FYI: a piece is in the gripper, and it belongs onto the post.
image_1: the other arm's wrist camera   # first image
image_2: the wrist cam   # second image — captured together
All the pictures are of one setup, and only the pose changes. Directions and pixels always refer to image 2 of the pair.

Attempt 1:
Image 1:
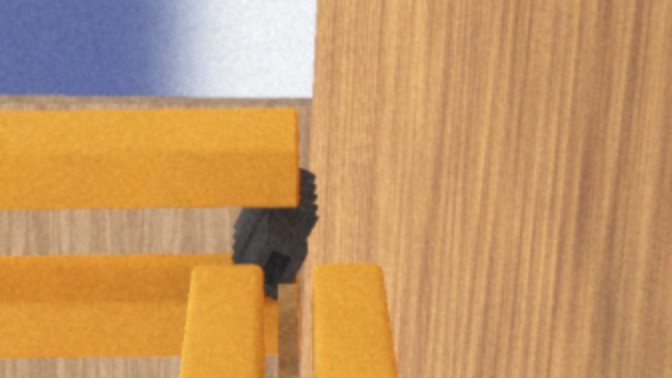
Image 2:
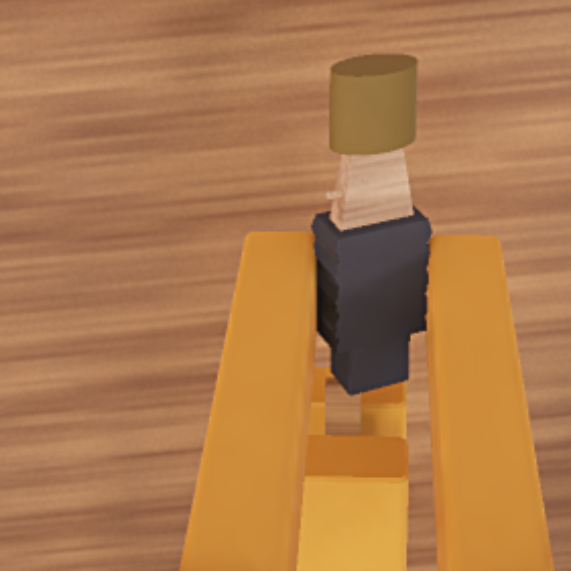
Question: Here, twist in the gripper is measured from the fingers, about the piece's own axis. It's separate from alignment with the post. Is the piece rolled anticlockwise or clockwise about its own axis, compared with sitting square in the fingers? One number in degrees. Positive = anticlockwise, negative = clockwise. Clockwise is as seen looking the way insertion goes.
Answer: 27

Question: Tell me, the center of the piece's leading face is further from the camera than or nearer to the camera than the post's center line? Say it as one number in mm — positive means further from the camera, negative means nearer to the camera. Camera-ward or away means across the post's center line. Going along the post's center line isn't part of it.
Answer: -2.0

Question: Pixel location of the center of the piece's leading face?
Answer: (369, 376)

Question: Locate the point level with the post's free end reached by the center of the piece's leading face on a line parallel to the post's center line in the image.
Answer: (369, 389)

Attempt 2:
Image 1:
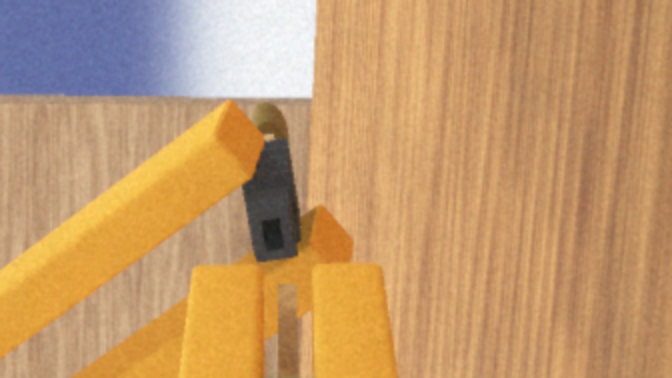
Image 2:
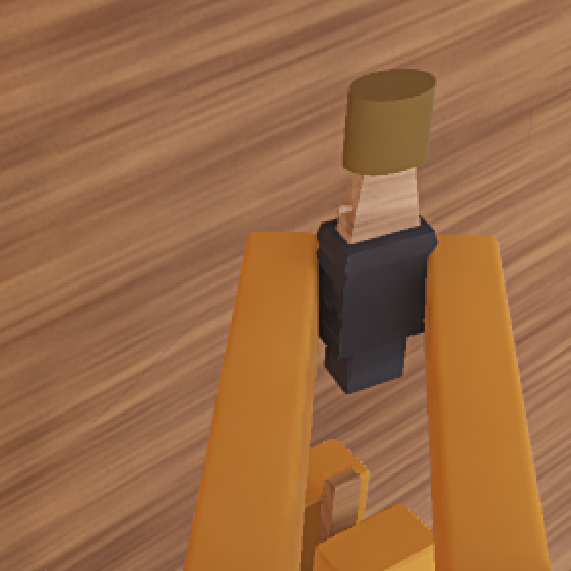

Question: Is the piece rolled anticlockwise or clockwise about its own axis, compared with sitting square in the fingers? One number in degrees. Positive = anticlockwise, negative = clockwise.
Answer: 30

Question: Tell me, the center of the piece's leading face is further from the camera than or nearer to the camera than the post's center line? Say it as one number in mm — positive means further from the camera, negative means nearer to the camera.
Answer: -2.1

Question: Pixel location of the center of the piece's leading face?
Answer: (363, 372)

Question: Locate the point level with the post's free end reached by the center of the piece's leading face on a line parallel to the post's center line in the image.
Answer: (350, 487)

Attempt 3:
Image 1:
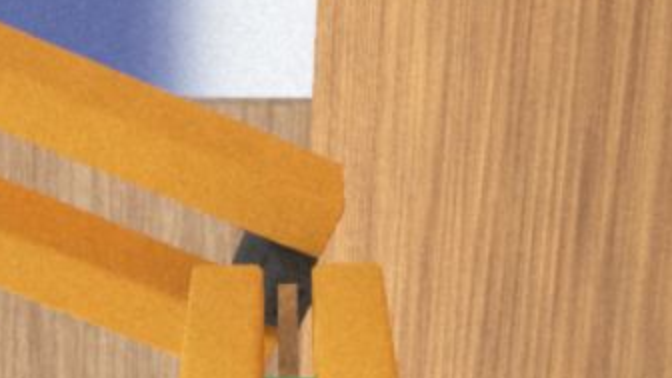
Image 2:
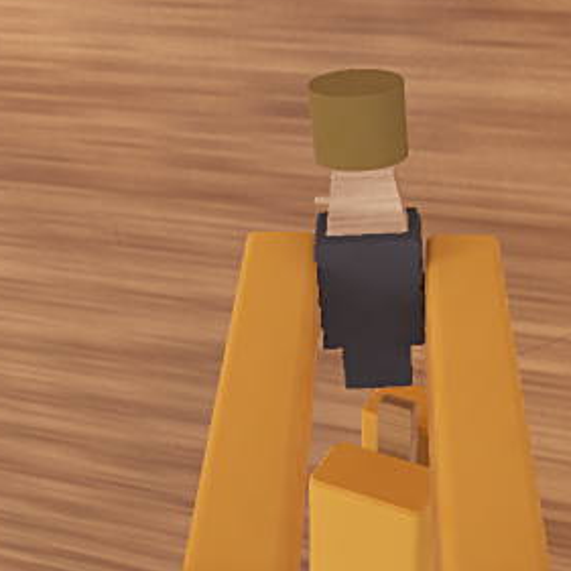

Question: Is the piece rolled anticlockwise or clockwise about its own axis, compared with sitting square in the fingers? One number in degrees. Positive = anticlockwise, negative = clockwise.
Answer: 0

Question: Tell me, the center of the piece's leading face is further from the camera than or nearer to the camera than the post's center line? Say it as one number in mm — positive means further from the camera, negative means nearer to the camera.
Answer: 1.3

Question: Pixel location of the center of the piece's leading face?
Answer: (379, 372)

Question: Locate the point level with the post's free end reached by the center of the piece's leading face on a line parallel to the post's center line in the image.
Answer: (378, 395)

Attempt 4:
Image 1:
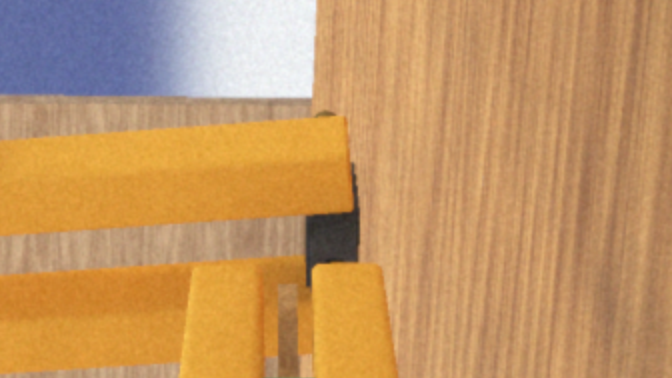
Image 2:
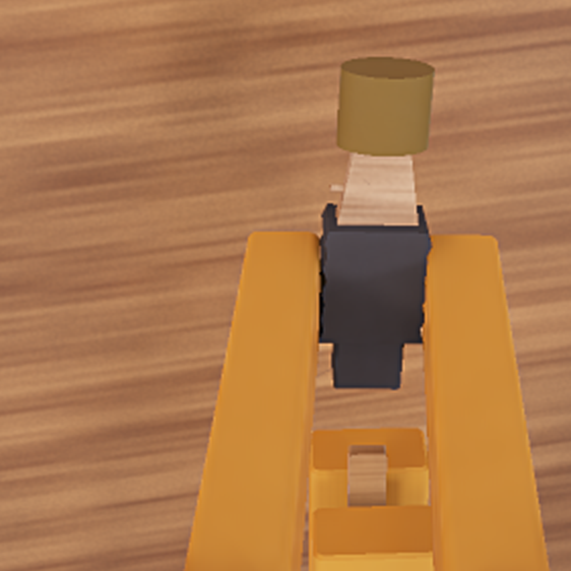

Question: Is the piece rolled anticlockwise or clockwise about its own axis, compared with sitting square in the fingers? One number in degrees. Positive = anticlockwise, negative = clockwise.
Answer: 5

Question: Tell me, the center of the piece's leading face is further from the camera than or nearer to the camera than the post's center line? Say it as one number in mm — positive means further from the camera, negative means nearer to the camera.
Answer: 7.4

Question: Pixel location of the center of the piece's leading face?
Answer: (365, 375)

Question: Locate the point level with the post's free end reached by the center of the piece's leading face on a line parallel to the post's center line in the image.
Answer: (364, 417)

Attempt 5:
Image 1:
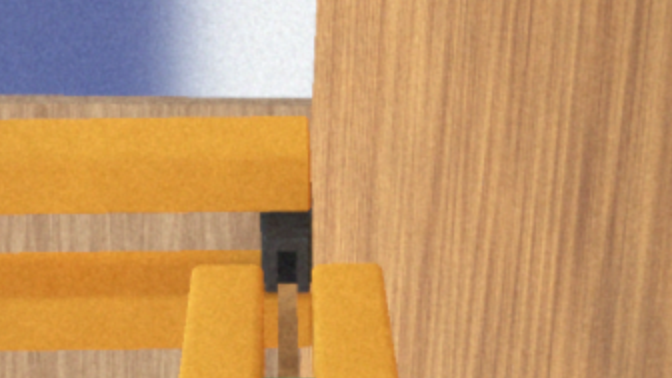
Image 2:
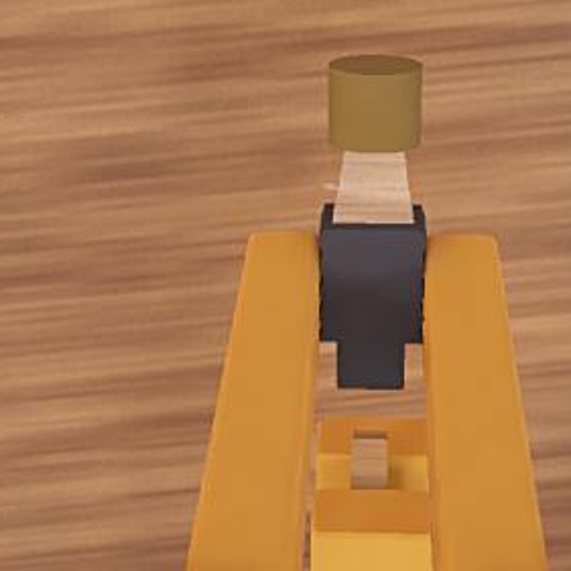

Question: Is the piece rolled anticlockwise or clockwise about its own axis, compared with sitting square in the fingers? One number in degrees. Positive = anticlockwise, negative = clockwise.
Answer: 0

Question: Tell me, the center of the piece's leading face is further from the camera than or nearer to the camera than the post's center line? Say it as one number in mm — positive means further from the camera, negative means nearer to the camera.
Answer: 0.0

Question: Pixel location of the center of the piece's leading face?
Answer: (370, 376)

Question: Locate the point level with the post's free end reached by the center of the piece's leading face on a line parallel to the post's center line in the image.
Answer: (369, 434)

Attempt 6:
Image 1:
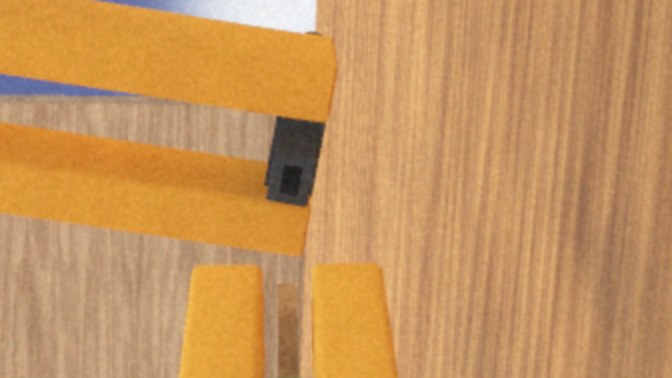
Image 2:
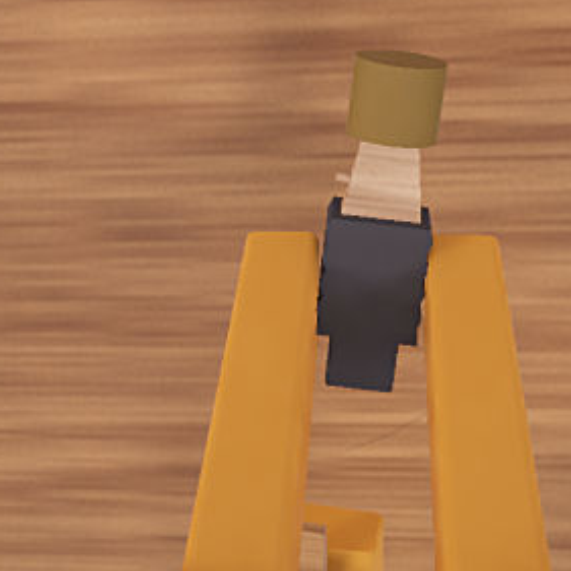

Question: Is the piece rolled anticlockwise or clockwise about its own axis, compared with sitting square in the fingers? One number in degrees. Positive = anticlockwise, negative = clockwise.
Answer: 0

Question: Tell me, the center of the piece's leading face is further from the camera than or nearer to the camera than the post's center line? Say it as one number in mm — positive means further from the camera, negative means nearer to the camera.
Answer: -0.7

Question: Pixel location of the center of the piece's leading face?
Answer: (358, 377)

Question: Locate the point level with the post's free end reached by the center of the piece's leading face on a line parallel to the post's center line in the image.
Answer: (356, 530)
